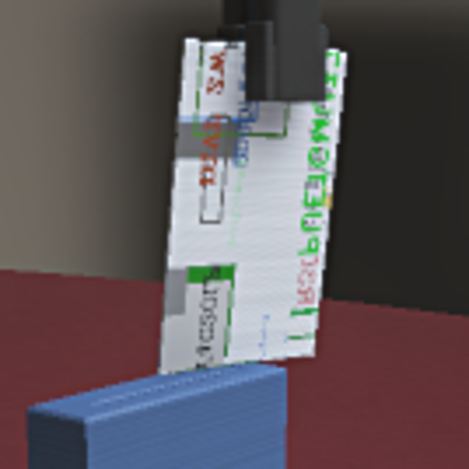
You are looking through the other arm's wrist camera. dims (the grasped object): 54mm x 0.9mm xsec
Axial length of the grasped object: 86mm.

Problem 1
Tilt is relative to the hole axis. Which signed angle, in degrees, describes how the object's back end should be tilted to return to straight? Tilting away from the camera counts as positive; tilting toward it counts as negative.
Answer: +4.7°
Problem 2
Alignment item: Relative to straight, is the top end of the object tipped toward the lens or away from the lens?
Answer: The top end is tipped 4.7° toward the lens.
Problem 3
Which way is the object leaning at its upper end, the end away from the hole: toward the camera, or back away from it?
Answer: Toward the camera
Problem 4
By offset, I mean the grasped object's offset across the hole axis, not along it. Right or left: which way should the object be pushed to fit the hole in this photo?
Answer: It should be pushed to the left.
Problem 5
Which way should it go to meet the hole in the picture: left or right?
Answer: Left
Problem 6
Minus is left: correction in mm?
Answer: -16.8 mm
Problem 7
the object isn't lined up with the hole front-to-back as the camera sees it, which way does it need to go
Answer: forward, toward the camera
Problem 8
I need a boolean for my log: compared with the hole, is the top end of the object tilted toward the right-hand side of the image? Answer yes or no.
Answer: yes
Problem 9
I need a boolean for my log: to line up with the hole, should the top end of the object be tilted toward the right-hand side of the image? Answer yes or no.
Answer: no
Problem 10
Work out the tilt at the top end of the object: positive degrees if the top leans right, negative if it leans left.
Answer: +5.2°
